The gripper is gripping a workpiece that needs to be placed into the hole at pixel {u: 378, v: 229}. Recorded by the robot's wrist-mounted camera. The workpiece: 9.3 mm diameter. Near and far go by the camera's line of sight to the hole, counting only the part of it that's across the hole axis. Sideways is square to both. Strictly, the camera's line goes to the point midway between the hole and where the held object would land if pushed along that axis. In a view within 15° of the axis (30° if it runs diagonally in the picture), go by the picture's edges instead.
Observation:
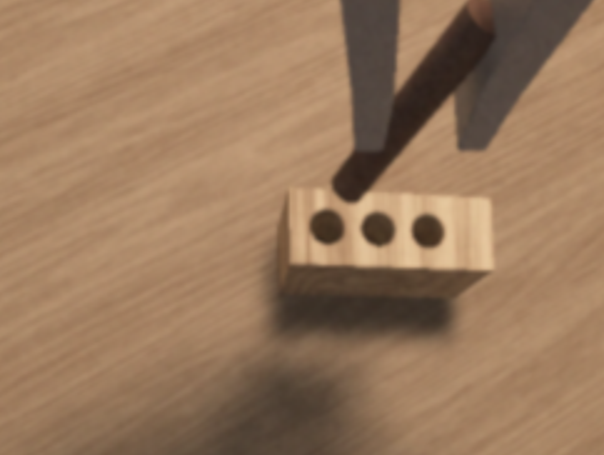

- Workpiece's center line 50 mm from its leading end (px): (470, 36)
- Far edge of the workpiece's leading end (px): (353, 176)
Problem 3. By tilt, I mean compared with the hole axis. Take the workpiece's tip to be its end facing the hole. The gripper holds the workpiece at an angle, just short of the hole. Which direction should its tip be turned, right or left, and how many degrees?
Right, 8 degrees
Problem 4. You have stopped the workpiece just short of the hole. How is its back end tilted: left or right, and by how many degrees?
Right, 8°
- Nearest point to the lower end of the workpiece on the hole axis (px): (415, 177)
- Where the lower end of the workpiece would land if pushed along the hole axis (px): (321, 238)
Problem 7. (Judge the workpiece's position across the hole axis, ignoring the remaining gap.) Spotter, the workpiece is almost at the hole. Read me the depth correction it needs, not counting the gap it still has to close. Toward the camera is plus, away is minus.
-13.0 mm
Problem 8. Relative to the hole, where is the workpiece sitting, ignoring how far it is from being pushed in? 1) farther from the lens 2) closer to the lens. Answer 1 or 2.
2
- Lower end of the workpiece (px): (347, 187)
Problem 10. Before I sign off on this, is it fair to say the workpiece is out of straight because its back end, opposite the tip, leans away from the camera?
Yes
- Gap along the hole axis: 0.0367 m
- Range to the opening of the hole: 22.4 cm
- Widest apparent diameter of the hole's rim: 36 px
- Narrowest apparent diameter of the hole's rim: 33 px
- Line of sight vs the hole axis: 26°
